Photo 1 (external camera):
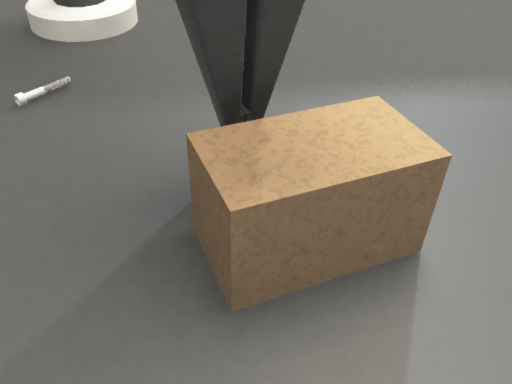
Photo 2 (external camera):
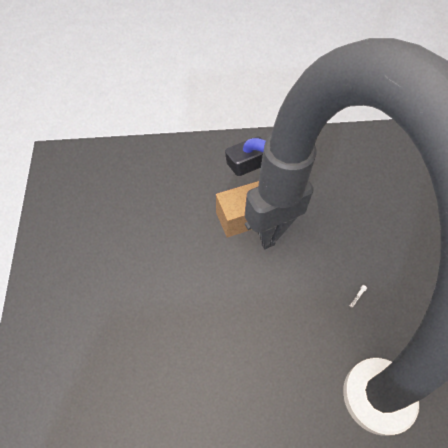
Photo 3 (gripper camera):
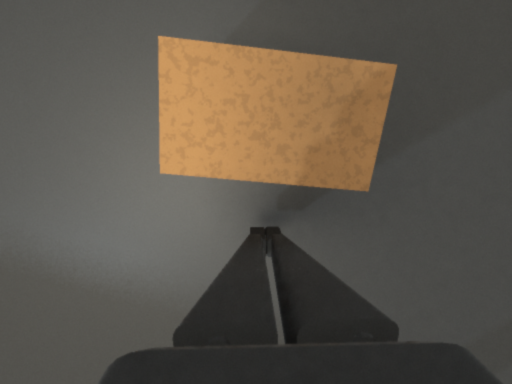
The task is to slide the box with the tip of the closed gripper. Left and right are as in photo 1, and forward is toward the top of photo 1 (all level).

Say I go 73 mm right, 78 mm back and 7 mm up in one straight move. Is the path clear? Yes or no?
No
